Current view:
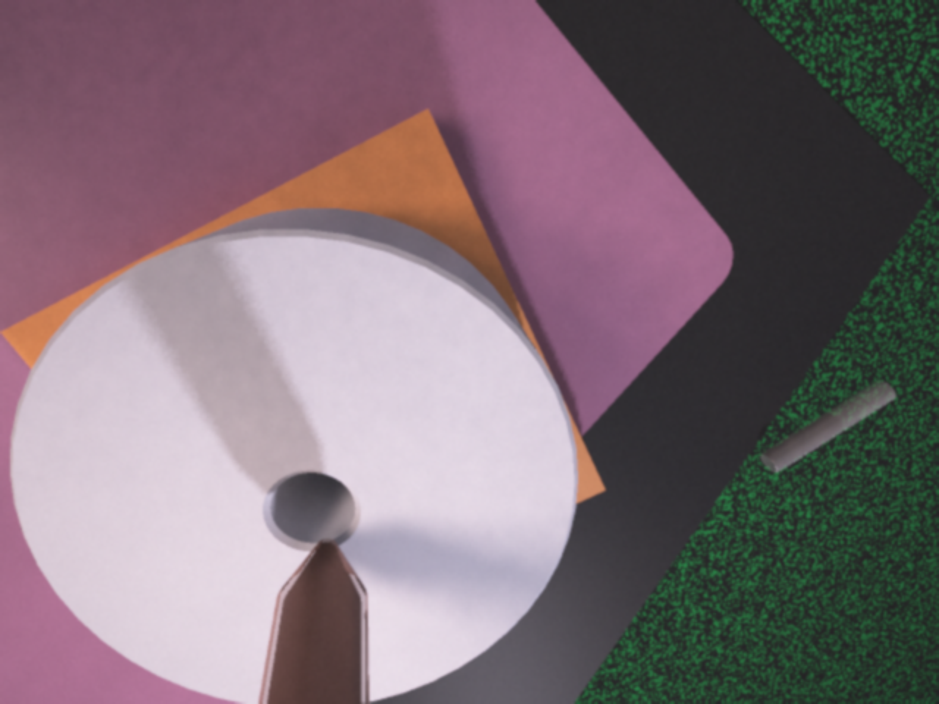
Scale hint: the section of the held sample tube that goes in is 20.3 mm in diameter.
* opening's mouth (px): (312, 512)
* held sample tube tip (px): (327, 546)
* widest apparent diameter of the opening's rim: 86 px
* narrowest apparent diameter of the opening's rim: 71 px
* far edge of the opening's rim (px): (304, 546)
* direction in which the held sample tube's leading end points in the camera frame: [-0.17, -0.38, 0.91]
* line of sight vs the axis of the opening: 36°
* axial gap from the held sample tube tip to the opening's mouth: 1.6 mm
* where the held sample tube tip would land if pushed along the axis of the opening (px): (327, 542)
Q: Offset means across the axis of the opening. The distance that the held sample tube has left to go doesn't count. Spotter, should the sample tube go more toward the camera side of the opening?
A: Yes
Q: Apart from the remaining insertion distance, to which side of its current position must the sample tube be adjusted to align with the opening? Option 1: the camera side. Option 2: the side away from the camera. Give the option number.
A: 1
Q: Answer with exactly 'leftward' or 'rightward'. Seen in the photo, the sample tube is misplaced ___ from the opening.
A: rightward
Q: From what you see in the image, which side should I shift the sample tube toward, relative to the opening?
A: The left
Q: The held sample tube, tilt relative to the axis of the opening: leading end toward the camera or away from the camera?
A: toward
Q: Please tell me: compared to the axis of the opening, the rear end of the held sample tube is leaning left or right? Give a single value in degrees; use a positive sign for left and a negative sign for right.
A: -5
